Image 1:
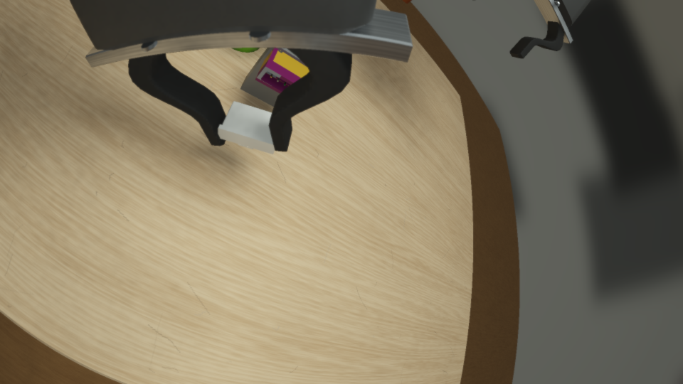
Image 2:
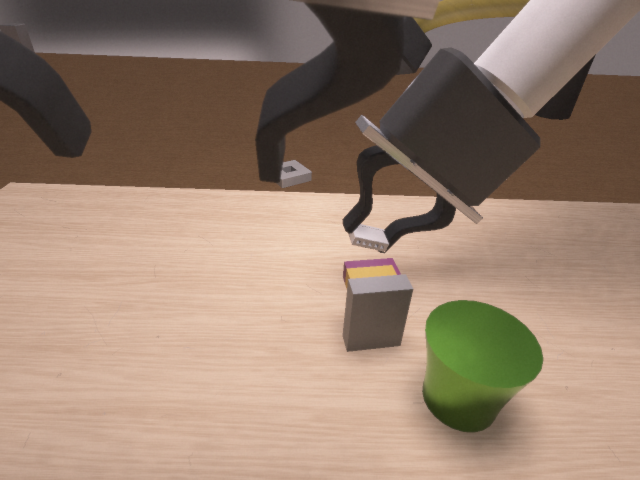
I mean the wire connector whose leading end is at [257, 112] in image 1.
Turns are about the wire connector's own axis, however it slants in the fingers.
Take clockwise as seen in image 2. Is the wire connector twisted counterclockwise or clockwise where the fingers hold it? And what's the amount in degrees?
counterclockwise, 20°
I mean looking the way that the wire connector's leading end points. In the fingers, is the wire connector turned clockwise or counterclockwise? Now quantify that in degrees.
clockwise, 20°
